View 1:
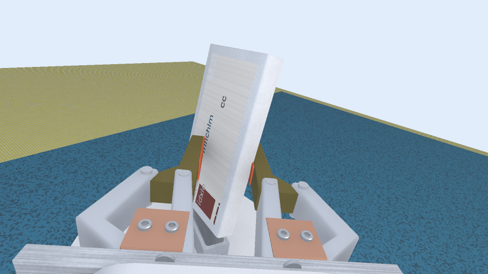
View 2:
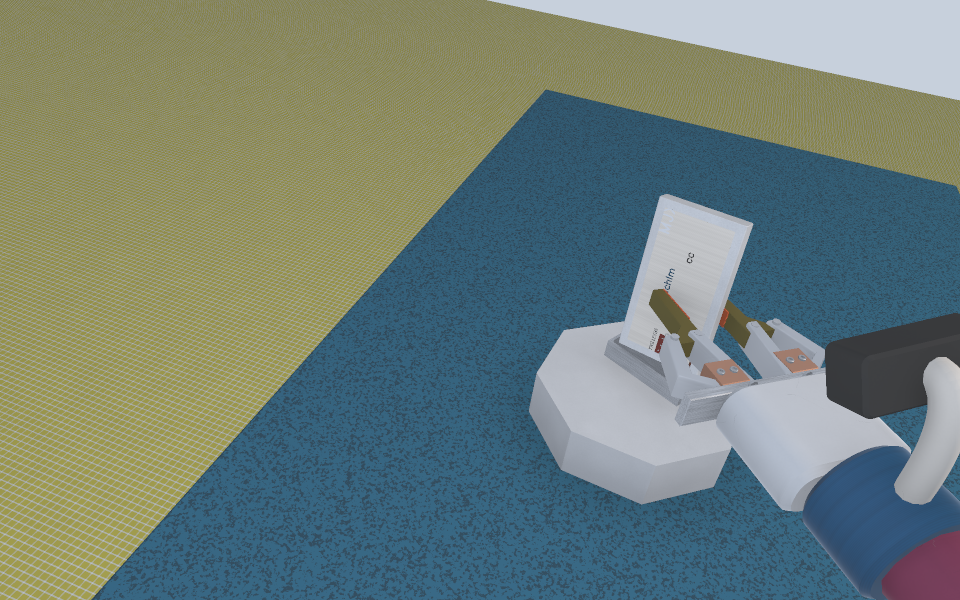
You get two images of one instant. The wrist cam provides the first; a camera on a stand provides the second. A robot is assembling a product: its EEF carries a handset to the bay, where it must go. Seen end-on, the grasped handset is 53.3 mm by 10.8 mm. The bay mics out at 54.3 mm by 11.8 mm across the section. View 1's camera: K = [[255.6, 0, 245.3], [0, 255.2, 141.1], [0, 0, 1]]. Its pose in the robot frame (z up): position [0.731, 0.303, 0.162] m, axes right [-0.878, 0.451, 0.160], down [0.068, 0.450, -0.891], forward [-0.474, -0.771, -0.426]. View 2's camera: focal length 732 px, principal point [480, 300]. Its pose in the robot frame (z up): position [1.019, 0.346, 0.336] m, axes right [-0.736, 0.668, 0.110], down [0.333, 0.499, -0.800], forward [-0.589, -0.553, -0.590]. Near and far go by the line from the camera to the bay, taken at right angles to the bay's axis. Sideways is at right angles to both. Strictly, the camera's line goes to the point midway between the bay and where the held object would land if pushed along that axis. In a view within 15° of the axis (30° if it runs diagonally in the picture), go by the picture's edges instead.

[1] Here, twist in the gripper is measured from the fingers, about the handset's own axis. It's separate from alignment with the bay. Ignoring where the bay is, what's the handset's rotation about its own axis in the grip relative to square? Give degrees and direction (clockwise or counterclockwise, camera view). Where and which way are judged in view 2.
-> 32.0° counterclockwise
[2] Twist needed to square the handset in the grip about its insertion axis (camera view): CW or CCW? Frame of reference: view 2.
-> CW
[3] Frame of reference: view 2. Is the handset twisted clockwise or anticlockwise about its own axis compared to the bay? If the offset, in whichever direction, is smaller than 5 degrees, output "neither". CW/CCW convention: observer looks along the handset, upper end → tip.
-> Anticlockwise
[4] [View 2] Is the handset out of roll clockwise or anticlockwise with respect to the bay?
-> Anticlockwise
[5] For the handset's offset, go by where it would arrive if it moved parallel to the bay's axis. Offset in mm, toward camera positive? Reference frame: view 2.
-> 3 mm
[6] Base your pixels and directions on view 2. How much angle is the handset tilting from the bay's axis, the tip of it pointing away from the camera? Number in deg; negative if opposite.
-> -11.3
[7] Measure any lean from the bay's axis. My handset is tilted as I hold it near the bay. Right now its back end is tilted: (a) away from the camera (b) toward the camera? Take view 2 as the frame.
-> a
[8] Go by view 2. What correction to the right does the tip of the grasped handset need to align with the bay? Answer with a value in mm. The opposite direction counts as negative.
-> -4
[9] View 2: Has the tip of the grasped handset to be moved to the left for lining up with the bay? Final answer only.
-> Yes
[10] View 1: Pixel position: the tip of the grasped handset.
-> [202, 209]
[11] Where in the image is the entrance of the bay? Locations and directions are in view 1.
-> [200, 212]
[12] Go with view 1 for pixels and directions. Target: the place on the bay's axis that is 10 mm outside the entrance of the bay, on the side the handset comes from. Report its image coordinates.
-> [202, 200]
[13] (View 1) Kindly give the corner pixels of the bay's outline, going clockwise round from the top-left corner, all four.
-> [181, 189], [196, 186], [225, 241], [205, 246]
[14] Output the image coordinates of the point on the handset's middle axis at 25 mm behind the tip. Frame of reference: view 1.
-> [211, 173]
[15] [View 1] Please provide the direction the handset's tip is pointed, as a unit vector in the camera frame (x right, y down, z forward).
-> [-0.26, 0.93, 0.26]
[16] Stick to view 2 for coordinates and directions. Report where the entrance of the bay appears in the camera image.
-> [651, 360]
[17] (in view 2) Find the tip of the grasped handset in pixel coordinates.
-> [659, 357]
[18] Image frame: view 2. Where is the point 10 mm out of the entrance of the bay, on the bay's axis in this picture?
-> [655, 348]
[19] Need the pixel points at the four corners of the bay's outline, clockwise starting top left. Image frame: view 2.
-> [612, 341], [623, 334], [692, 380], [681, 388]
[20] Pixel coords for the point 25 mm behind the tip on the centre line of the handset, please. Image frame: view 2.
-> [670, 322]
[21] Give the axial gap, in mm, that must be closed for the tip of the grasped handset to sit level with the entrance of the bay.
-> 6 mm
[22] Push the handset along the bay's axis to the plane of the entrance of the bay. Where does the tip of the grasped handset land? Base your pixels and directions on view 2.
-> [656, 365]
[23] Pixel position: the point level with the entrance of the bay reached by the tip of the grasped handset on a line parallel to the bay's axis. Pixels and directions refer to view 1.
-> [201, 217]
